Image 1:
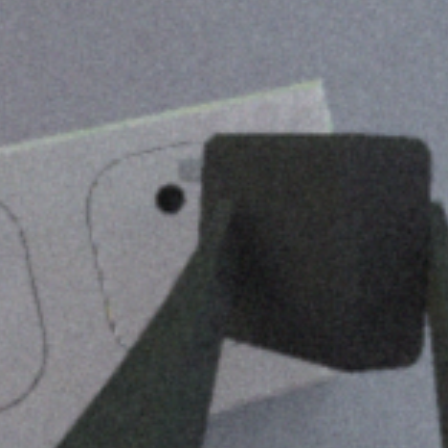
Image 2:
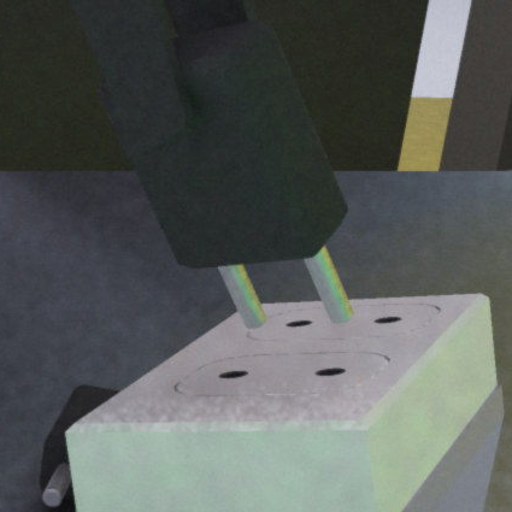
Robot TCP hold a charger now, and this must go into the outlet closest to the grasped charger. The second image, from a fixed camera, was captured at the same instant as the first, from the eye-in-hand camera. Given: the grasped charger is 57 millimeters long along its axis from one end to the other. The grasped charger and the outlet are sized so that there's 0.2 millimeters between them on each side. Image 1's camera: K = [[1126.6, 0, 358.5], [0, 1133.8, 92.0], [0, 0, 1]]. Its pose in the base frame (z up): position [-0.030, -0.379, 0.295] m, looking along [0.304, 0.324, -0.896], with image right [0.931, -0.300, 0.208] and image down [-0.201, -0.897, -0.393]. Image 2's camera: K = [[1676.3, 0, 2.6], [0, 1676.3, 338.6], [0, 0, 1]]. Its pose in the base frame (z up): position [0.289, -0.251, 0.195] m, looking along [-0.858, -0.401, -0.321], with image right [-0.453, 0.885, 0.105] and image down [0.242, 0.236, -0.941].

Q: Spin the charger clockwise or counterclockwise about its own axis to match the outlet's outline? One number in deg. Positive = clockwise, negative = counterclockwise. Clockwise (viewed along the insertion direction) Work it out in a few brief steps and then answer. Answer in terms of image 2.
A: Across its tip, its midline runs from (248, 324) to (353, 318)
Matched to the outlet, that would run from (242, 333) to (358, 309)
So it's rolled about 14° clockwise
Final answer: -14
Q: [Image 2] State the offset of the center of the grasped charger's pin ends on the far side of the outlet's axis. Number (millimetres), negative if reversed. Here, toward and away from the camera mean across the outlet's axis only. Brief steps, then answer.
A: Tip at (299, 321), outlet at (281, 373)
Gap along the axis ≈ 9.8 mm
Pushed straight in, it lands at (305, 372)
Its miss has a component of 2.0 px toward the camera
Scale that way ≈ 1.28 px/mm
Offset = 2.0 / 1.28 = 1.6 mm
Final answer: -1.6
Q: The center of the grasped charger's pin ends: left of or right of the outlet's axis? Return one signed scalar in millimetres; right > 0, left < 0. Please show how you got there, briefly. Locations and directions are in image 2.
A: Tip at (299, 321), outlet at (281, 373)
Gap along the axis ≈ 9.8 mm
Pushed straight in, it lands at (305, 372)
Its miss has a component of 23.6 px right
Scale that way ≈ 5.43 px/mm
Offset = 23.6 / 5.43 = 4.3 mm
Final answer: 4.3
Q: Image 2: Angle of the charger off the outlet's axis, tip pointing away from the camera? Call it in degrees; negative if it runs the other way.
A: 16
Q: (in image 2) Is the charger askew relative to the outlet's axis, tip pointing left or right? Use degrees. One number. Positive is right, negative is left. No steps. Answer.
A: 15
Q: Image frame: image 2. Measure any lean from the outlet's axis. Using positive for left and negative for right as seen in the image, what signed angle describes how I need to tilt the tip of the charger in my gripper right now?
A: 15°
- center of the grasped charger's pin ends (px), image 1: (183, 224)
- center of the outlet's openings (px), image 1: (182, 250)
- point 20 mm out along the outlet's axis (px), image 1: (198, 251)
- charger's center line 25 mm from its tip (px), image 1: (262, 235)
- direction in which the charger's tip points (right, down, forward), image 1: [-0.61, 0.02, 0.79]
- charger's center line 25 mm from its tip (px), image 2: (248, 207)
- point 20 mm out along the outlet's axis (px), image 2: (269, 269)
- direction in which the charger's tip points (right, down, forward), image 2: [0.43, 0.81, 0.39]
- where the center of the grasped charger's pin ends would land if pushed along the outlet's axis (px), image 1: (176, 225)
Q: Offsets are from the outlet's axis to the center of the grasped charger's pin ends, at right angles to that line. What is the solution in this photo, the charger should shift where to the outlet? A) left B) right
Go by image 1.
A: B
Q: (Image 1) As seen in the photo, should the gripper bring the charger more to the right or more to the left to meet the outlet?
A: It should bring it more to the right.
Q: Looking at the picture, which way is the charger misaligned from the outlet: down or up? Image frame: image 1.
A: Up
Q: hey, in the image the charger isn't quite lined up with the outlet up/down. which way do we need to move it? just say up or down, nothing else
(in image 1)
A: down
